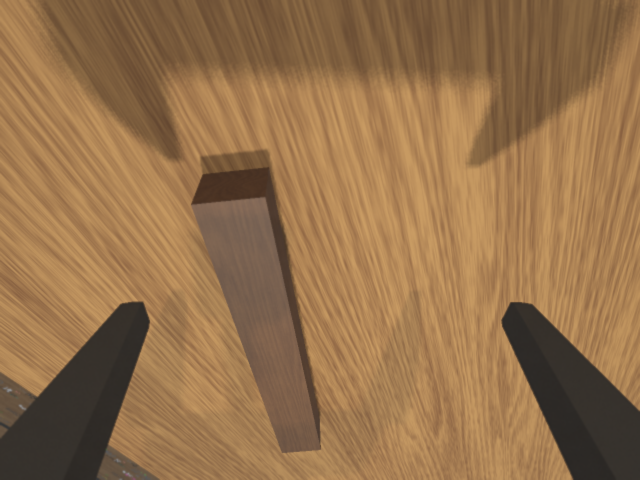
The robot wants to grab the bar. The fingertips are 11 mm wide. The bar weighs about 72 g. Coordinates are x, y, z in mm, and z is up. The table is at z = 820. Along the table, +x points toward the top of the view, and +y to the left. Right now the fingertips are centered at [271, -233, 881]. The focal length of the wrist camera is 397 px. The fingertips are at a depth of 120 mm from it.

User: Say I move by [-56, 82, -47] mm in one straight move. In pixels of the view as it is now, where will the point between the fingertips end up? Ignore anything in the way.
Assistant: [152, 317]

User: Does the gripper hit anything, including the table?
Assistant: Yes.
